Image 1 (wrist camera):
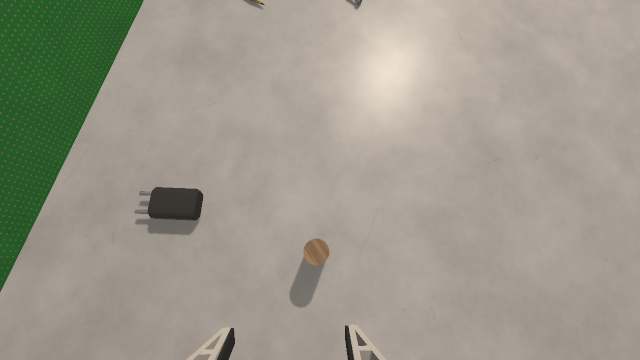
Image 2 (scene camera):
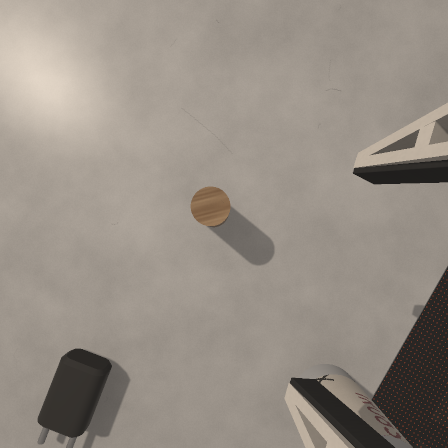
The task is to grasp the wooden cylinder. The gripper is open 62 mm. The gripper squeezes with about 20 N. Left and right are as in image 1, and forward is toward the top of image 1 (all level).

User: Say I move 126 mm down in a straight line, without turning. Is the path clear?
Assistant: No.
